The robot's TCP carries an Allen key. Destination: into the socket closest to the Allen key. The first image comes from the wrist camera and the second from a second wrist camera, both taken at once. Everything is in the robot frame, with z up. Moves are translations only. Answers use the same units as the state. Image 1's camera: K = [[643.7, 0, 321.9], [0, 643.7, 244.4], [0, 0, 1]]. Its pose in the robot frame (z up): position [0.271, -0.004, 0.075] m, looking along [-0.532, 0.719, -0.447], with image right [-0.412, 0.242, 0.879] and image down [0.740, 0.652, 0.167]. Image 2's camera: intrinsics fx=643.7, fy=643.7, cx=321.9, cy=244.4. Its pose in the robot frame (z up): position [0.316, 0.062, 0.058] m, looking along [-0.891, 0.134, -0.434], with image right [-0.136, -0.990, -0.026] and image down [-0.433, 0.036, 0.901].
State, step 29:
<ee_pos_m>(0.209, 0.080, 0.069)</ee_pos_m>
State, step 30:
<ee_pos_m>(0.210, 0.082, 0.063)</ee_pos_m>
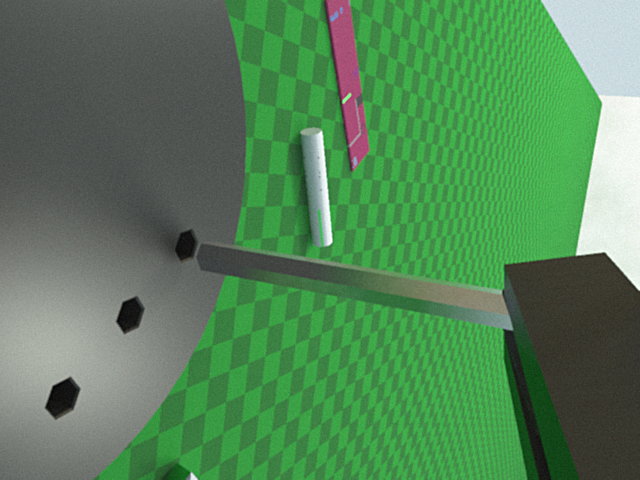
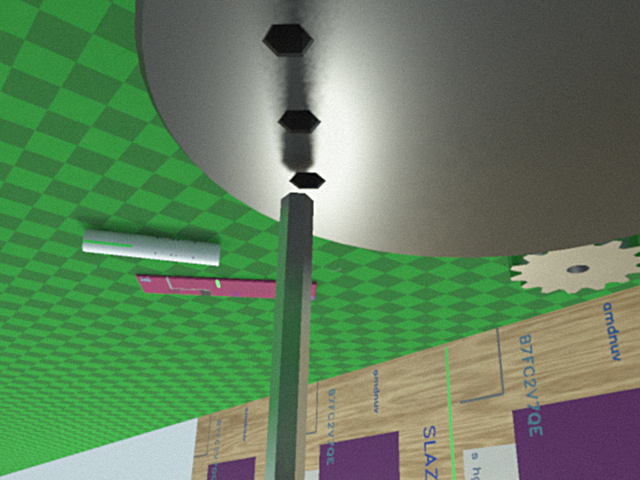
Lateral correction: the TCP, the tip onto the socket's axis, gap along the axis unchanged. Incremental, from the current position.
(0.000, -0.002, 0.000)
